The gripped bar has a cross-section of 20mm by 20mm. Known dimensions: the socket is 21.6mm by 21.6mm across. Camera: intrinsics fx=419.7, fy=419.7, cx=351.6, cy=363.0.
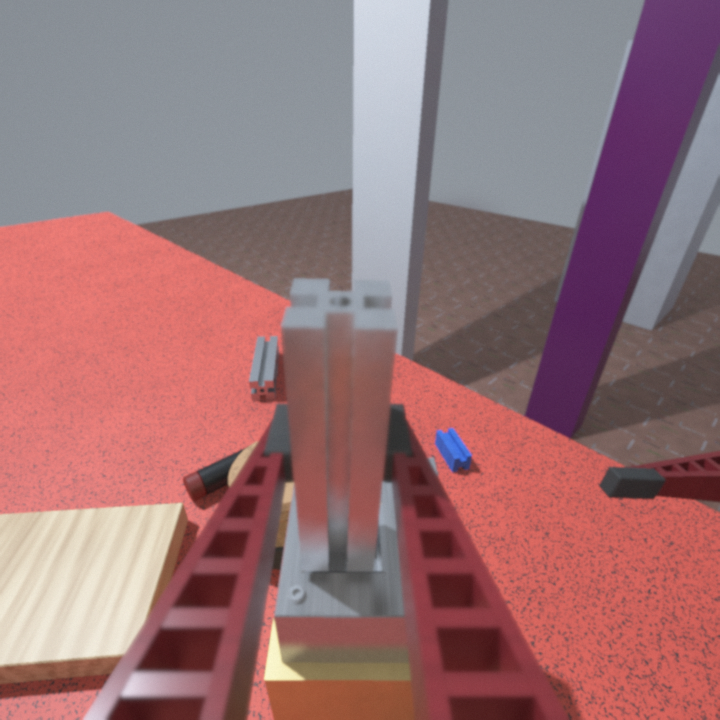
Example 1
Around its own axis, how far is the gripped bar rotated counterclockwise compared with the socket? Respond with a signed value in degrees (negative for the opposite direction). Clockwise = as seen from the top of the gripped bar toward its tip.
0
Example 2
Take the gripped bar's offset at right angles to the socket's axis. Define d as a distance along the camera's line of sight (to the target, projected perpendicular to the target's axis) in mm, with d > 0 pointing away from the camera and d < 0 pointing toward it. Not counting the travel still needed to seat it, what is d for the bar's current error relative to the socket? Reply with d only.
-4
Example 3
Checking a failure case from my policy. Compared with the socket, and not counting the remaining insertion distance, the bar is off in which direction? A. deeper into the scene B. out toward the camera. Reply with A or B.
B
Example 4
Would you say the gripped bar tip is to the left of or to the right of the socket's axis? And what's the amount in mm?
left, 2 mm
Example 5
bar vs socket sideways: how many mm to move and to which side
2 mm, right
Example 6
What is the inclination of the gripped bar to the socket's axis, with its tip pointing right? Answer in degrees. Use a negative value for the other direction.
-1
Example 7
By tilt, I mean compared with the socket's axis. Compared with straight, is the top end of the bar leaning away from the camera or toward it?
Toward
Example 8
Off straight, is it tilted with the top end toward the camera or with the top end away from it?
Top toward
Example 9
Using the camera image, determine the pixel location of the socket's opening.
[345, 534]
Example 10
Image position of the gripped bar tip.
[338, 538]
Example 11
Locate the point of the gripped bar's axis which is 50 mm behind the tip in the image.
[339, 413]
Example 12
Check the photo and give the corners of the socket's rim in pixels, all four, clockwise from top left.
[313, 506], [378, 506], [382, 567], [307, 567]
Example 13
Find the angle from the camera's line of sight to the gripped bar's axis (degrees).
32 deg
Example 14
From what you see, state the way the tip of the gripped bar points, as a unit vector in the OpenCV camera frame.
[-0.02, 0.81, 0.58]
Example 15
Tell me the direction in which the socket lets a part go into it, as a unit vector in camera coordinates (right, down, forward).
[-0.01, 0.85, 0.53]
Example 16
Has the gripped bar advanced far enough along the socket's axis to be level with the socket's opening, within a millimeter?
no
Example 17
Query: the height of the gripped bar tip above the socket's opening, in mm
4 mm
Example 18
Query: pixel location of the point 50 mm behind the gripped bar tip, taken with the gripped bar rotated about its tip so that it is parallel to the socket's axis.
[336, 405]
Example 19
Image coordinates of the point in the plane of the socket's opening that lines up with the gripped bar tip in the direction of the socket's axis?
[338, 545]
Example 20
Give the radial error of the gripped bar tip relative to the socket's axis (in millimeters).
4 mm
